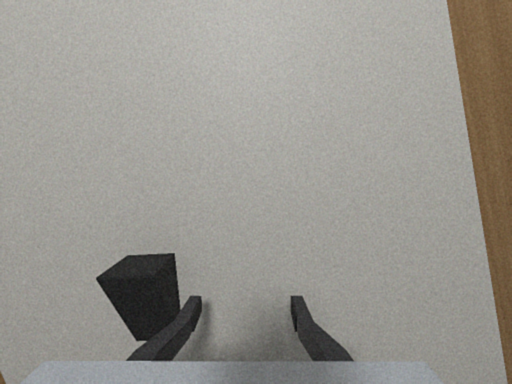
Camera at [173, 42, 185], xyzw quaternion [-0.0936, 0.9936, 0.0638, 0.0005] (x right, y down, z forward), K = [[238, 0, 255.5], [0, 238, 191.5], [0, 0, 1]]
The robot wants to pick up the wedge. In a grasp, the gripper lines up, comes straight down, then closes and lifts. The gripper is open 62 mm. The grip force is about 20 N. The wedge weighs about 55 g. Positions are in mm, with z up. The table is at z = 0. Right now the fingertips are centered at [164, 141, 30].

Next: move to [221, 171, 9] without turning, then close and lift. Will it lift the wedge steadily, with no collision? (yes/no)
no

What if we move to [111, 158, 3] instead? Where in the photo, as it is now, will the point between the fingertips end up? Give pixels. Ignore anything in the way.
[307, 313]
